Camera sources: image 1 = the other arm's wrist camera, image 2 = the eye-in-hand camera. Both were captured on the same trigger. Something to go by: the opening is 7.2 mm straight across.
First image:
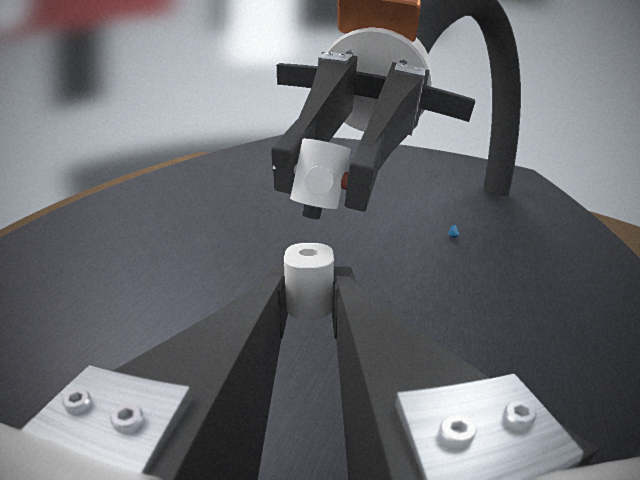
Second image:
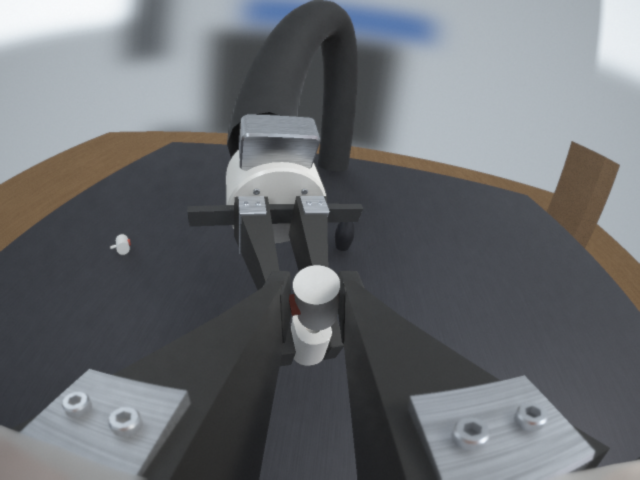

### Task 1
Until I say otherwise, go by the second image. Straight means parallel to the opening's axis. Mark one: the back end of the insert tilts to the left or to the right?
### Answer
left
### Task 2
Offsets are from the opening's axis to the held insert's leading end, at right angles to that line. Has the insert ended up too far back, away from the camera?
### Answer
No
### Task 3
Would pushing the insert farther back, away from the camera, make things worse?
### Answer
No
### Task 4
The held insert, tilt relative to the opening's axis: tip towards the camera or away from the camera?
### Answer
away
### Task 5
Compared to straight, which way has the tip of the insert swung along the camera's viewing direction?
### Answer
Away from the camera
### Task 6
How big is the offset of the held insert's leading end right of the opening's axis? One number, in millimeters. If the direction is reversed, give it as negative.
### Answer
0.9
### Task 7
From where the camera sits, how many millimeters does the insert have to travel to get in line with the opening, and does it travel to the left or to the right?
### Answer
0.9 mm, to the left
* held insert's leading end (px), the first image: (310, 217)
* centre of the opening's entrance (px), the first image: (308, 252)
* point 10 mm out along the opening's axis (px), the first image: (308, 226)
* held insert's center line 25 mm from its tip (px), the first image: (325, 150)
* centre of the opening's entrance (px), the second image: (313, 327)
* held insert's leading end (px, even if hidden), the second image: (317, 318)
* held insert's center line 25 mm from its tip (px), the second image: (316, 287)
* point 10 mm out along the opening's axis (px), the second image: (316, 315)
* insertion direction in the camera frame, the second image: [-0.16, 0.79, 0.60]
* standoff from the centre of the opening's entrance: 12.4 mm
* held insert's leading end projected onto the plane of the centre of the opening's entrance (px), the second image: (313, 333)
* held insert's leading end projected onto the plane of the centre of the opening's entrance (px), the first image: (311, 248)
